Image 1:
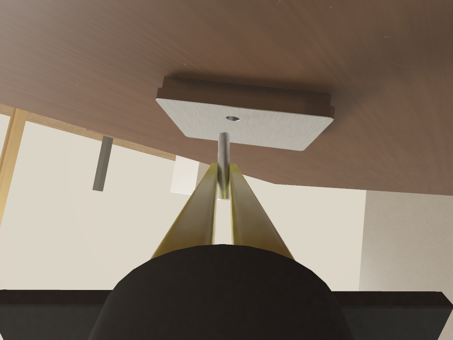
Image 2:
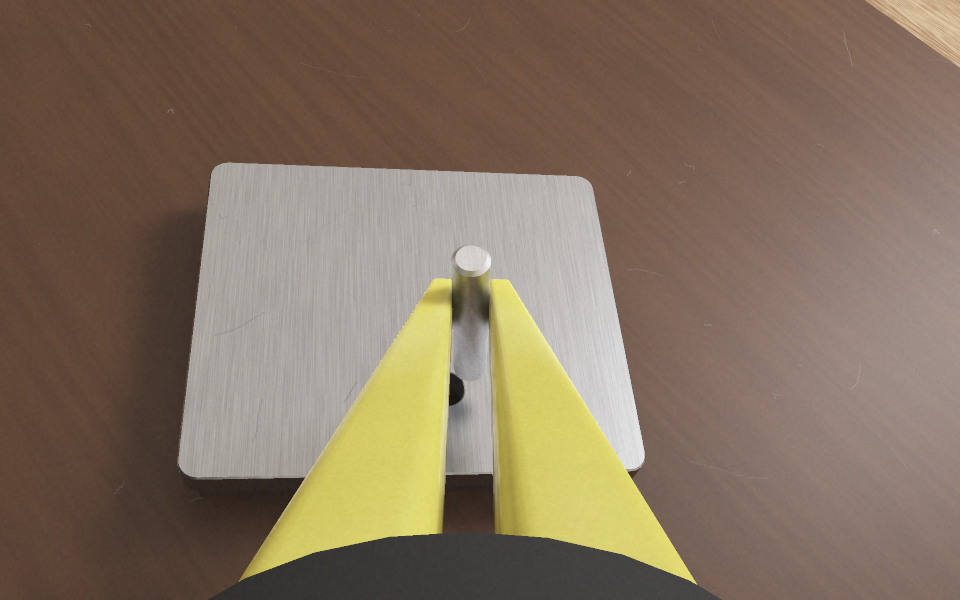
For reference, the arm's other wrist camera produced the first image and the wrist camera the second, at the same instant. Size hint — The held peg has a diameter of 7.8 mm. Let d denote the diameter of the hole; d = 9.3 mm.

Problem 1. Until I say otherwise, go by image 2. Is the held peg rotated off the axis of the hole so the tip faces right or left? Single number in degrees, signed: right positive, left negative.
+7

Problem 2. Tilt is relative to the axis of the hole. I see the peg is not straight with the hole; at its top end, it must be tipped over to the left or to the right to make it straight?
It must be tipped to the right.

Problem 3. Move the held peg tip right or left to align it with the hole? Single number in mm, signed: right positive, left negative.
-4.4

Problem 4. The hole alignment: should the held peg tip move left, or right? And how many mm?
Left, 4.4 mm

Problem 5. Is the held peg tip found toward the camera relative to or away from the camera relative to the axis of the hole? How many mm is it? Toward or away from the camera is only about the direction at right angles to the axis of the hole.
Away, 1.0 mm

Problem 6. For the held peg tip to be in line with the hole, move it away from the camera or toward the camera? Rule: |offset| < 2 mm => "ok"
ok

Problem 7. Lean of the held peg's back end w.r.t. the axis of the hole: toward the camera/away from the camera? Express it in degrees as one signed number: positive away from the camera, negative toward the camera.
-3
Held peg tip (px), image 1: (223, 133)
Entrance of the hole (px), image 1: (232, 118)
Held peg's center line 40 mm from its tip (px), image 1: (223, 192)
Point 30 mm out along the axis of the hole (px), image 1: (226, 162)
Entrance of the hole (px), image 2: (445, 388)
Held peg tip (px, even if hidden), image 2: (470, 368)
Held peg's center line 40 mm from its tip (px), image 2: (471, 272)
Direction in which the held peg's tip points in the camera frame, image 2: [-0.01, 0.54, 0.84]
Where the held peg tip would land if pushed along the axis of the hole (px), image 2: (464, 389)
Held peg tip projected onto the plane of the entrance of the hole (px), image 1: (226, 117)
